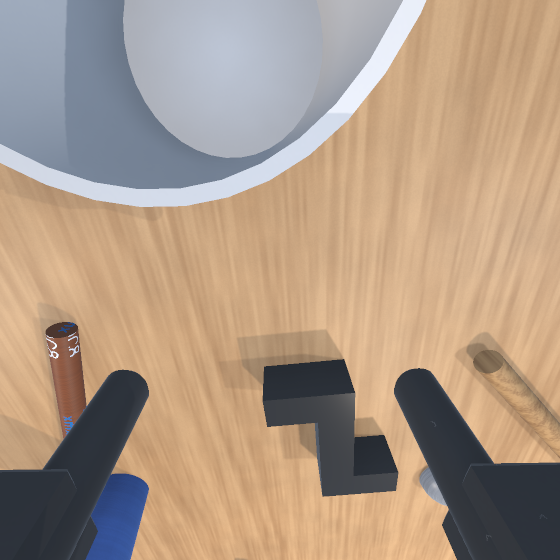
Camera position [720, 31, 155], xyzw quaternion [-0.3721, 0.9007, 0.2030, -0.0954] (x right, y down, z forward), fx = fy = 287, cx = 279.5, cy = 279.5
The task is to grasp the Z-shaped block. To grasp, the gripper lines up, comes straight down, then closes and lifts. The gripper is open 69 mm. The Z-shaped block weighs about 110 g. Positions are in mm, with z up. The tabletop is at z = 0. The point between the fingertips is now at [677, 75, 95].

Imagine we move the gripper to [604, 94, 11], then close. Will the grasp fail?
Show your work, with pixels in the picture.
Open fingertips: [280, 358] and [386, 358]
Their height above the table: 11 mm
Way in: clear.
Between the pads: nothing. They close 4 mm to the side of it.
Answer: Yes

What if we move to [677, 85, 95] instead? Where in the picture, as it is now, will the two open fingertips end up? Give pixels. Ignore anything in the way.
[131, 402] and [366, 400]

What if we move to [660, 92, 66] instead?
[188, 373] and [357, 372]

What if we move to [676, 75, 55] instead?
[188, 310] and [357, 310]

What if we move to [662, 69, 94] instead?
[205, 398] and [439, 396]

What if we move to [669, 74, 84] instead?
[185, 368] and [397, 367]

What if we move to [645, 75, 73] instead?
[242, 384] and [419, 383]

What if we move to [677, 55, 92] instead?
[195, 335] and [449, 334]

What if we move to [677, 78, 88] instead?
[153, 371] and [377, 370]
